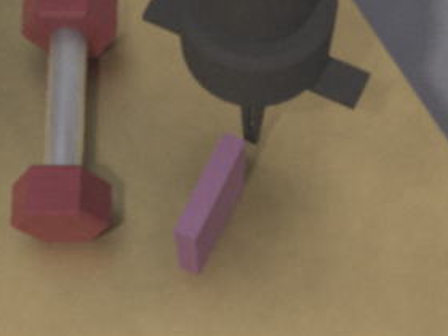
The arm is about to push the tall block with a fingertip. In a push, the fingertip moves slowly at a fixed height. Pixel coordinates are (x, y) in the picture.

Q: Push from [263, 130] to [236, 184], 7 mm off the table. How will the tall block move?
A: It slides along with almost no turn.
